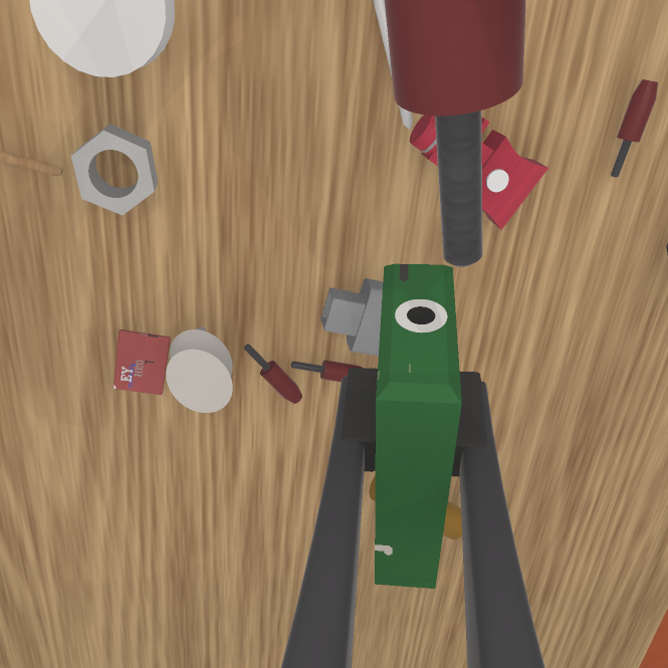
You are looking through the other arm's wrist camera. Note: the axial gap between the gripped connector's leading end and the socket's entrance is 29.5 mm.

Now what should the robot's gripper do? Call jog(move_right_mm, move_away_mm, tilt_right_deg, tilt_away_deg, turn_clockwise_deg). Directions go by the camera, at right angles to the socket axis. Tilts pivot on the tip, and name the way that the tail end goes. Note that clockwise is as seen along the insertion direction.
jog(-4.6, 25.6, 7, 1, 0)
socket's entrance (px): (421, 315)
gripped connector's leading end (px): (462, 258)
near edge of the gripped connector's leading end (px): (462, 266)
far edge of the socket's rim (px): (422, 306)
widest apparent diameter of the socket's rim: 29 px
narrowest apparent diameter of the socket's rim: 18 px
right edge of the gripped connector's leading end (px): (476, 258)
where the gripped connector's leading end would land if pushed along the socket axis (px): (441, 438)
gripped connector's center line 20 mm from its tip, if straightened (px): (486, 59)
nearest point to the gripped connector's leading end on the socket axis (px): (432, 145)
